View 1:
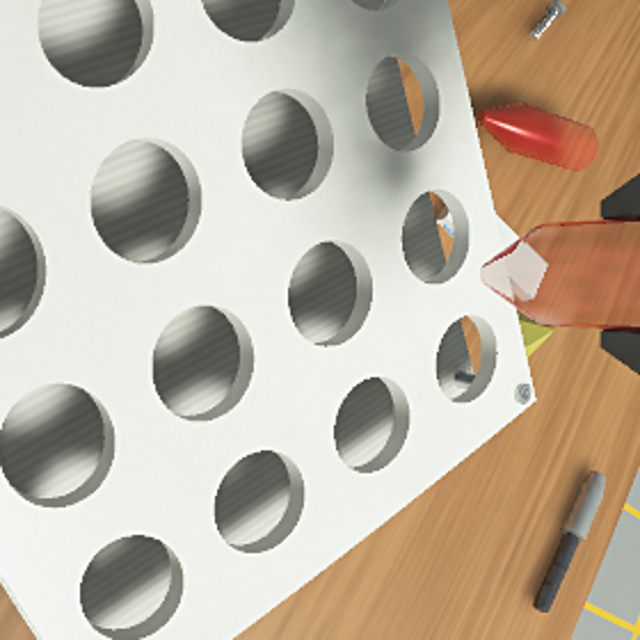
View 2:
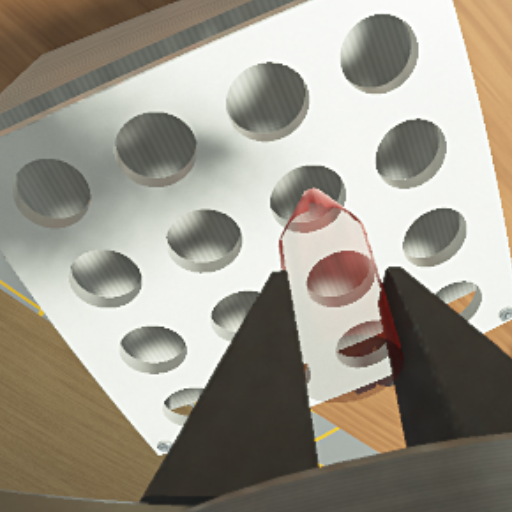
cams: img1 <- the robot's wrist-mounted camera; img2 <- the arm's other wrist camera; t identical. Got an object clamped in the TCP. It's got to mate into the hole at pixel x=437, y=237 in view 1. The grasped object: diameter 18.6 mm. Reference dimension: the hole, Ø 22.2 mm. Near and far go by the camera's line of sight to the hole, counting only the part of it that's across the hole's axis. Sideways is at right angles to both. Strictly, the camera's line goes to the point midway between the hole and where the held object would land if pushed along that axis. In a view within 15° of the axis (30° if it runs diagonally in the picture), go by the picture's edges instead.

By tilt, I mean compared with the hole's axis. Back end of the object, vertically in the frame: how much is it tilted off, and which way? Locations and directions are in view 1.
4°, up
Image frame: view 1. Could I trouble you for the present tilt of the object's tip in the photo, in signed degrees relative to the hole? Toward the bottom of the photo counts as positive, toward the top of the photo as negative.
+4°
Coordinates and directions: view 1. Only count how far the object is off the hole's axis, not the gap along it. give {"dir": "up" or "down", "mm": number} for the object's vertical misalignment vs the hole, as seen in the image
{"dir": "down", "mm": 7}
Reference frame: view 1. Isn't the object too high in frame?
No
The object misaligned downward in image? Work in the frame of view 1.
Yes
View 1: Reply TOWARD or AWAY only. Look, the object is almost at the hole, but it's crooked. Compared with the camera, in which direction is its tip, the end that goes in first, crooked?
AWAY
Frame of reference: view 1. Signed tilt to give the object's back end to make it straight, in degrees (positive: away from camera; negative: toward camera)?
+6°
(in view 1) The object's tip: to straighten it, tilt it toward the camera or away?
Toward, by 6°.
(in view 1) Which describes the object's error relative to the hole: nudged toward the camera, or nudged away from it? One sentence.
It's nudged toward the camera.
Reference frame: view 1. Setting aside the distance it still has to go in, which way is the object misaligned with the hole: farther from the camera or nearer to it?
Nearer
